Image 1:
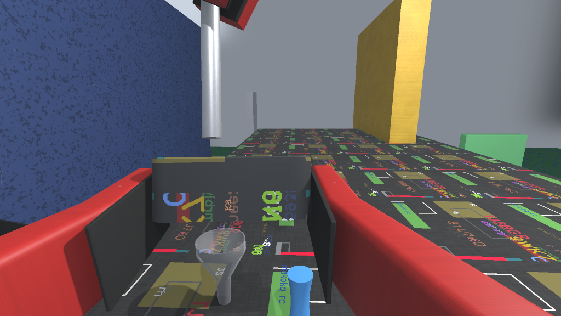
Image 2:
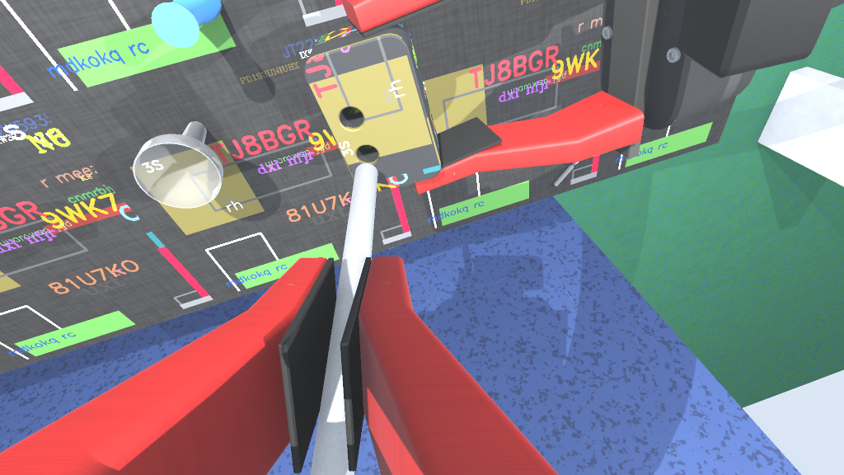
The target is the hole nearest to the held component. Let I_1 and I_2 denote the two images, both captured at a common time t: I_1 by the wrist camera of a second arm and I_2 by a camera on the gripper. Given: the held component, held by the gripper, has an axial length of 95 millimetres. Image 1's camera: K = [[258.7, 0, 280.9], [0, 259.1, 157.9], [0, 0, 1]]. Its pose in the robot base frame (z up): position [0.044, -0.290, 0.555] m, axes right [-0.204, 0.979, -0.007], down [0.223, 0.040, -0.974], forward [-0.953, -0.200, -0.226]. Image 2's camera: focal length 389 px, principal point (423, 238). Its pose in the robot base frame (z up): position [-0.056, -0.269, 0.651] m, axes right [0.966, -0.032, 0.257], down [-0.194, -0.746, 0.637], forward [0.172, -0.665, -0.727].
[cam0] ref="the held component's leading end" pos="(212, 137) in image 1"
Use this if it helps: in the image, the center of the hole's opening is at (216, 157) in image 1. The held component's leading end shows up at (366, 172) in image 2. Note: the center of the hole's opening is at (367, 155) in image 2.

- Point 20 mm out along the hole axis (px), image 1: (215, 105)
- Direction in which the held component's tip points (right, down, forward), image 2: [-0.04, -0.70, 0.71]

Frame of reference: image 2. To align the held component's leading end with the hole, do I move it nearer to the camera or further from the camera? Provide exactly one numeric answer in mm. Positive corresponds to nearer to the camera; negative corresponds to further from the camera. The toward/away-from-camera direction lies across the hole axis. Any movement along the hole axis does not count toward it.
1.6

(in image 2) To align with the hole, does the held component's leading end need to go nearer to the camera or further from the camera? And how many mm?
Nearer, 1.6 mm
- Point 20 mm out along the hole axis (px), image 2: (363, 192)
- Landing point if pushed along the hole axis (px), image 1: (212, 157)
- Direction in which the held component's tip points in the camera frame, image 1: [0.01, 1.00, 0.00]
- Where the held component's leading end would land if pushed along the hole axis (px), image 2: (368, 159)
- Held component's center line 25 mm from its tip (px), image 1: (211, 73)
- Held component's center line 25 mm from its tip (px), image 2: (360, 224)
